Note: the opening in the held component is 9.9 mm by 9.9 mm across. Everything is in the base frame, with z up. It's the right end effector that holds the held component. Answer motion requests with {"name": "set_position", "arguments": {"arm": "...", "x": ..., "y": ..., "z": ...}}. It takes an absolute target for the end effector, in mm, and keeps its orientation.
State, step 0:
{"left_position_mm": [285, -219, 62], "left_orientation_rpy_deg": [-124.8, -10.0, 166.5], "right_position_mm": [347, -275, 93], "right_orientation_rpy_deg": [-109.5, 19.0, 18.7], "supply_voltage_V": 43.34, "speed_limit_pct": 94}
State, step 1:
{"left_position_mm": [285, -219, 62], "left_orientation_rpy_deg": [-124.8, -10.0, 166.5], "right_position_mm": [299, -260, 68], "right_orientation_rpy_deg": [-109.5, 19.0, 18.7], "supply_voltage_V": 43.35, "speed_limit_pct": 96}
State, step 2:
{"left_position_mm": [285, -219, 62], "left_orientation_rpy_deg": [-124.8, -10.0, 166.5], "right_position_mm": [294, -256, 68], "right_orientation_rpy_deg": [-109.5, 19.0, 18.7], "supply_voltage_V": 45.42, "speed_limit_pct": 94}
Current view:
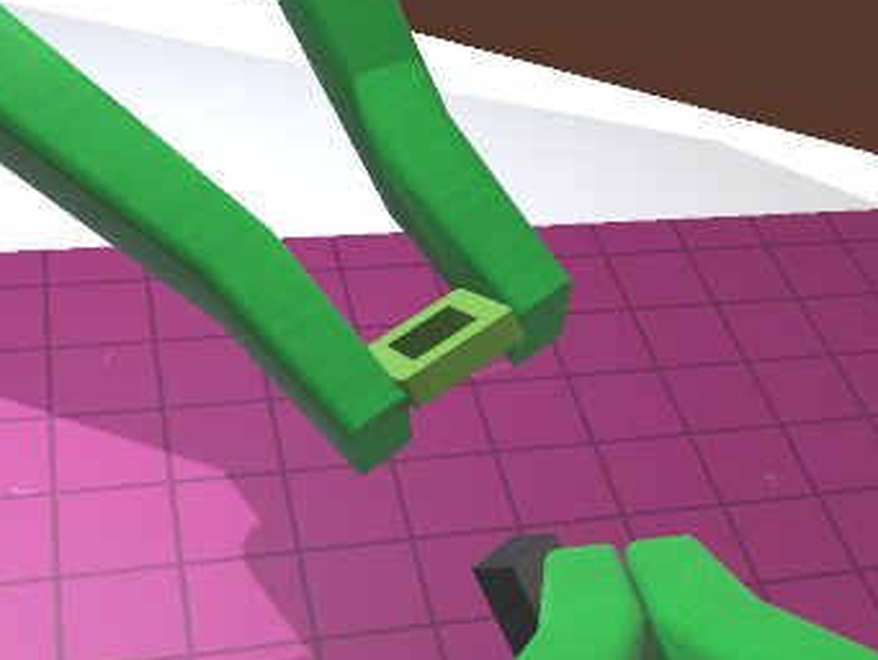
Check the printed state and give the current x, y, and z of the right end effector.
[294, -256, 68]

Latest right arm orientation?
[-109.5, 19.0, 18.7]
